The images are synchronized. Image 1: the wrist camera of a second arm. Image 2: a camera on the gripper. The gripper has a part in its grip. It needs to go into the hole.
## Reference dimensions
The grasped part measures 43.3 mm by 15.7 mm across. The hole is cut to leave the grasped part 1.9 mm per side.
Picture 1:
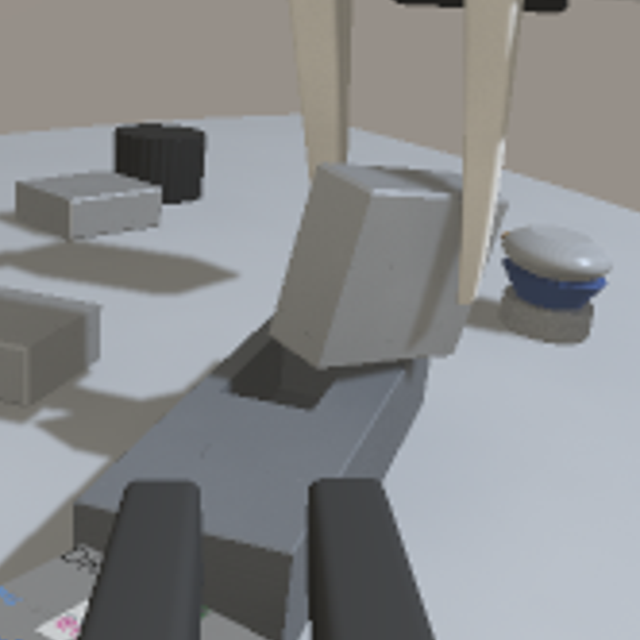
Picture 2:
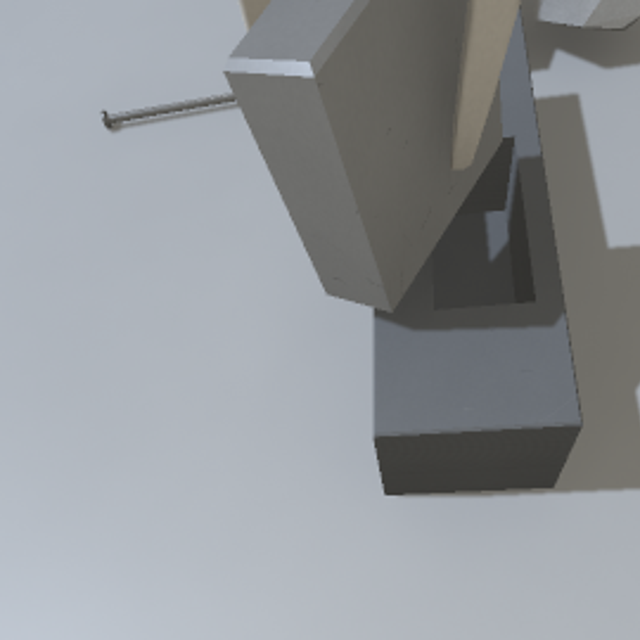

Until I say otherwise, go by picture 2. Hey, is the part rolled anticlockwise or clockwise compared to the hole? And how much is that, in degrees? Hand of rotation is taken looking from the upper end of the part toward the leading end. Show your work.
Across its leading end, its midline runs from (387, 216) to (445, 227)
Matched to the hole, that would run from (382, 231) to (450, 212)
So it's rolled about 32° clockwise
Answer: 32° clockwise
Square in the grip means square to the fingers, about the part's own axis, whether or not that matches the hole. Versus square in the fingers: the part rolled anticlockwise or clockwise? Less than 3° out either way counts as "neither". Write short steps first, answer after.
Across its leading end, its midline runs from (387, 216) to (445, 227)
Square in the fingers, that would run from (382, 231) to (450, 212)
So it's rolled about 32° clockwise
Answer: clockwise
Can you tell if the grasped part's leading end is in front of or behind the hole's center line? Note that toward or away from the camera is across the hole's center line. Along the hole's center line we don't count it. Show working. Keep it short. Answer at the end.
Picture 2: leading end at (415, 222), hole at (477, 217)
Picture 1: leading end at (364, 347), hole at (298, 363)
Let g be the gap along the axis, d the offset away from picture 2's camera, and s the offset to the right in picture 2
s ≈ -12.4 mm
In picture 2 it looks -0.6 mm out along the axis: 0.8 g + 0.6 d + 0.04 s = -0.6
In picture 1 it looks 5.2 mm out along the axis: 0.93 g - 0.34 d + 0.11 s = 5.2
Solving: g = 4.7 mm, d = -6.4 mm
Answer: in front
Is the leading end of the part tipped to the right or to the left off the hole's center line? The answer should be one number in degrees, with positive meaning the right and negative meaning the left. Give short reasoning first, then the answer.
Leading end at (415, 222)
30 mm back along its center line: (372, 31)
If it were straight, that would be at (408, 22)
The difference has a component of 36.4 px to the left
At about 6.91 px/mm, that's 36.4 / 6.91 = 5.3 mm
Its upper end leans asin(5.3 / 30) = 10° that way, so its leading end points to the right
Answer: 10
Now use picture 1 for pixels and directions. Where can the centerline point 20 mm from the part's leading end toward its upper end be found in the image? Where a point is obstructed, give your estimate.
(392, 263)
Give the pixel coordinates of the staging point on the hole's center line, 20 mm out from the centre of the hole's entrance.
(307, 275)
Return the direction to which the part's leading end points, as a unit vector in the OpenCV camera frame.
[-0.24, 0.79, 0.56]
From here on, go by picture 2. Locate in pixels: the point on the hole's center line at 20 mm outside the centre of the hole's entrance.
(486, 105)
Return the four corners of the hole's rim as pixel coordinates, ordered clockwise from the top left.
(427, 146), (515, 136), (536, 301), (434, 310)
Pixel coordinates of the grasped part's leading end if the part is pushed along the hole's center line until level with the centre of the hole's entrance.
(416, 243)
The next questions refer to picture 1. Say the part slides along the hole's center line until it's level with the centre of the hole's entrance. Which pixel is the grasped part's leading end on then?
(361, 367)
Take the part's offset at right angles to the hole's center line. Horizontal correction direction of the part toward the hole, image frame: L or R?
L
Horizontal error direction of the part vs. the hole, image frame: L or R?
R
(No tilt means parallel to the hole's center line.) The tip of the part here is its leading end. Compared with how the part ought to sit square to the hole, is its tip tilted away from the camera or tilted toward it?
Away from the camera
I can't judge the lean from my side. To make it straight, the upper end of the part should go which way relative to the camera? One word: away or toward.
away
